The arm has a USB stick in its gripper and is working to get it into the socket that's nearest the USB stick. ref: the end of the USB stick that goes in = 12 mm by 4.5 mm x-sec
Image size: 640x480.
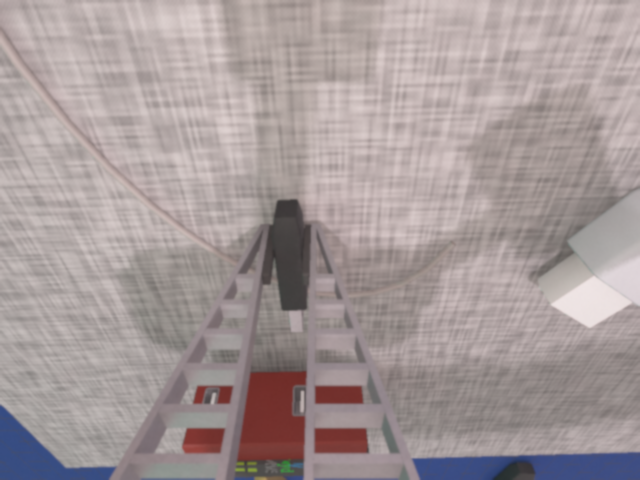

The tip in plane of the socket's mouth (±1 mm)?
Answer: no

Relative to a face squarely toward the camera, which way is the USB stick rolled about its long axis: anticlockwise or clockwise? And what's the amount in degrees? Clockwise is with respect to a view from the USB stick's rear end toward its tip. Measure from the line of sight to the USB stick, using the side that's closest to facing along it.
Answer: 7 deg clockwise
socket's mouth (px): [300, 400]
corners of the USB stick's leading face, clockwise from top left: [292, 308], [304, 308], [303, 332], [290, 332]

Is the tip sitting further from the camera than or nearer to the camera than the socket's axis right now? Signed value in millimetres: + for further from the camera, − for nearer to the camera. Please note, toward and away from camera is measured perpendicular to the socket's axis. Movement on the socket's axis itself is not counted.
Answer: 8.1

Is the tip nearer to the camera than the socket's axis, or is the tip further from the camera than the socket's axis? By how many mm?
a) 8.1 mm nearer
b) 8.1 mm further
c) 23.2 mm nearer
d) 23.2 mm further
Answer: b

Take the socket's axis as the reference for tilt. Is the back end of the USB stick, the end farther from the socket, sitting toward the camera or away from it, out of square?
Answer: Away from it

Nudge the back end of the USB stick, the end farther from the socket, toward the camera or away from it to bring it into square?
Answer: Toward the camera
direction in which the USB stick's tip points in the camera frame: [0.04, 0.81, 0.58]
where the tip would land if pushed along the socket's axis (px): [302, 383]

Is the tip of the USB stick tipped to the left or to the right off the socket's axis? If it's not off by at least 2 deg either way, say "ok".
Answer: ok
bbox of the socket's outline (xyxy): [293, 386, 306, 414]
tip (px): [297, 320]
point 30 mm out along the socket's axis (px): [296, 359]
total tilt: 3 deg
